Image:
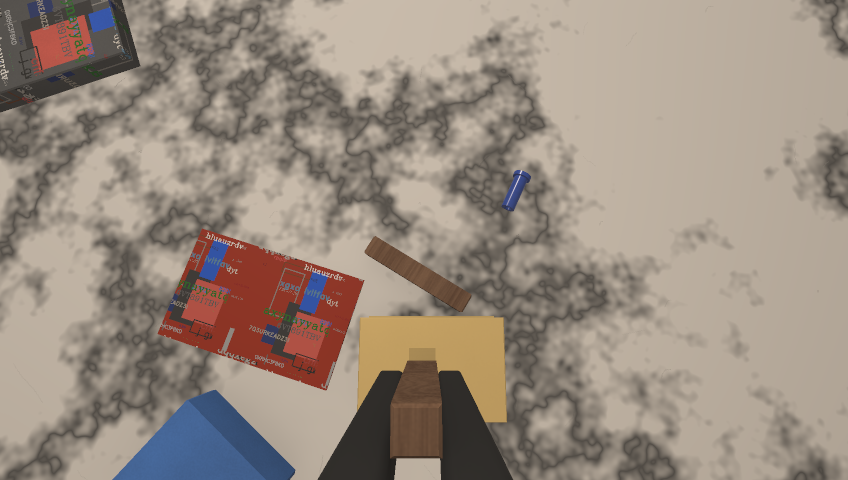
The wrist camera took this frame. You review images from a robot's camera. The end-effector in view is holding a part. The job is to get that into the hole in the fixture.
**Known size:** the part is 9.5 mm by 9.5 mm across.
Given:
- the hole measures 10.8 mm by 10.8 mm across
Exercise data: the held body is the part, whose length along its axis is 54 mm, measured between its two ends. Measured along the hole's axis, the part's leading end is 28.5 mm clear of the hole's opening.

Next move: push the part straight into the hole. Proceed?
Yes. It's lined up and straight, so push it straight in.
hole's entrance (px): [422, 361]
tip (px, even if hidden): [421, 375]
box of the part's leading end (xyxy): [409, 362, 434, 388]
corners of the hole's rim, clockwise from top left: [408, 347], [435, 347], [435, 375], [408, 375]
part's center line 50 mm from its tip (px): [416, 424]
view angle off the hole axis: 8 degrees
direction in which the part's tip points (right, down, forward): [0.00, 0.16, 0.99]
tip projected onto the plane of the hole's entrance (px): [423, 361]
